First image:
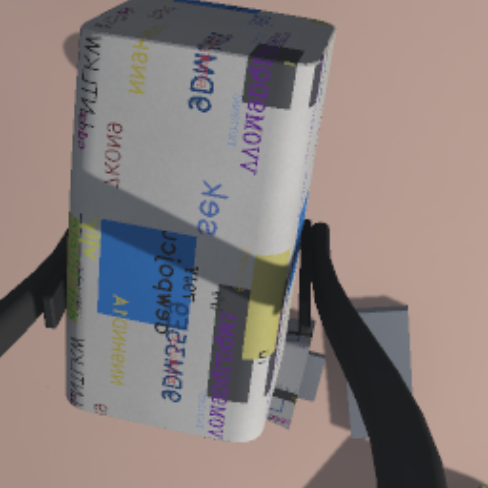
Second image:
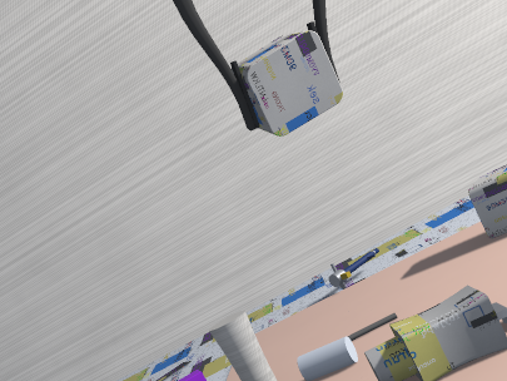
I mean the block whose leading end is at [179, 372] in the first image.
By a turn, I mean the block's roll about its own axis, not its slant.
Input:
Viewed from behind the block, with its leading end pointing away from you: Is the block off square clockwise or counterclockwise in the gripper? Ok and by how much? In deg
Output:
clockwise, 6°

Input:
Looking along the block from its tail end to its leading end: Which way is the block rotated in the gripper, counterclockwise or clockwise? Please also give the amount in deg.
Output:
clockwise, 6°

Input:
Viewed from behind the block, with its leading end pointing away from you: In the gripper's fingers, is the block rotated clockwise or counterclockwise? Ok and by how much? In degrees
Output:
clockwise, 6°
